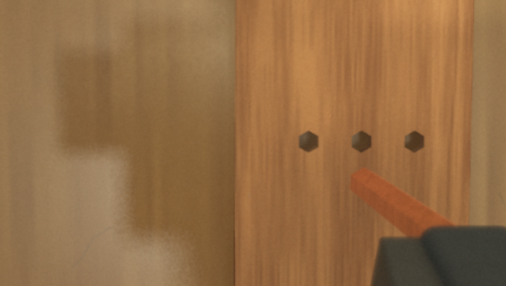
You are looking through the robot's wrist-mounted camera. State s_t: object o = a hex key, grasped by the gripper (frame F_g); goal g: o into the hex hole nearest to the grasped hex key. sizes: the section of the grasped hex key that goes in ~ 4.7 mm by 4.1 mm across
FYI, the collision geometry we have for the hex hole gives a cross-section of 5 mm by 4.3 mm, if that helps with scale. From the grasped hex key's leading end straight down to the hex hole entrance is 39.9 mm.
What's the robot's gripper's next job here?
It's lined up and straight, so slide it straight in.
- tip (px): [363, 181]
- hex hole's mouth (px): [308, 141]
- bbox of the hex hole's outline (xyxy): [298, 131, 318, 152]
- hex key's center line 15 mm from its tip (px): [398, 207]
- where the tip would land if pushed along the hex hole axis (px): [308, 141]
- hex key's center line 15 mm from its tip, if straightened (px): [398, 207]
